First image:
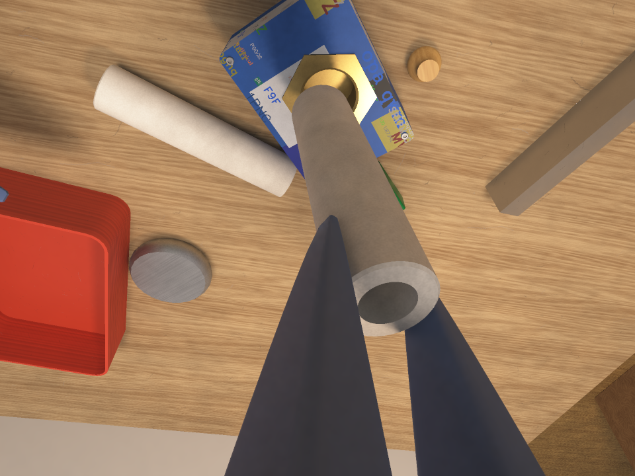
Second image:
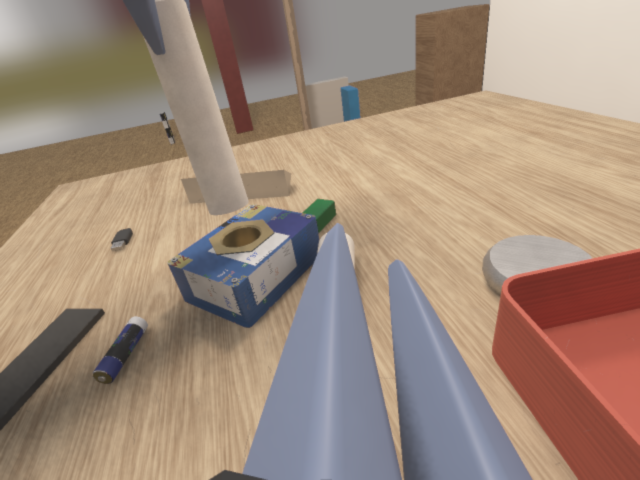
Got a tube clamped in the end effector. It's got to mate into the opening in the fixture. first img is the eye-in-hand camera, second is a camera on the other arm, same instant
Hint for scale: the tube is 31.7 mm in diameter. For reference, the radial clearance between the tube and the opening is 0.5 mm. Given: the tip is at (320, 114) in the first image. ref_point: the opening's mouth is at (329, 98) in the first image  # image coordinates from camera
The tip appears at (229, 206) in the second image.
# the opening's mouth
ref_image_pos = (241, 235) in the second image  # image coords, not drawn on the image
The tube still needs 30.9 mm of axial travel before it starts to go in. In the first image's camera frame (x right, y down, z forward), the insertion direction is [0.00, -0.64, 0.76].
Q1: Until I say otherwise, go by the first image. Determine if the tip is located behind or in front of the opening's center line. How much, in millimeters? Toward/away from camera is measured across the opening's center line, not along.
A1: 3.5 mm in front

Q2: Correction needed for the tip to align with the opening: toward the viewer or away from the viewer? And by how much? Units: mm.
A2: 3.5 mm away

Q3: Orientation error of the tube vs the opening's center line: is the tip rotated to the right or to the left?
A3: left
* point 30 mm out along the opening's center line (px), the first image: (330, 119)
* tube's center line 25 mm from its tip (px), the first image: (327, 134)
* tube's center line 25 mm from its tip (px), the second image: (218, 176)
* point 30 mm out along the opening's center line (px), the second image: (231, 204)
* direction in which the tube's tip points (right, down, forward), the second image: [0.21, 0.88, 0.42]
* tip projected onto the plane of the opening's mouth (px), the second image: (239, 239)
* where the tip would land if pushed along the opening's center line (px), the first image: (320, 92)

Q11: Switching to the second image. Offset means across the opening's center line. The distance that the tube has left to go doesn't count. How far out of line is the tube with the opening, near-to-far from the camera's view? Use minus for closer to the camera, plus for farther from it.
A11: -5.8 mm

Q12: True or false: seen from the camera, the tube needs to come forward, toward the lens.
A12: False
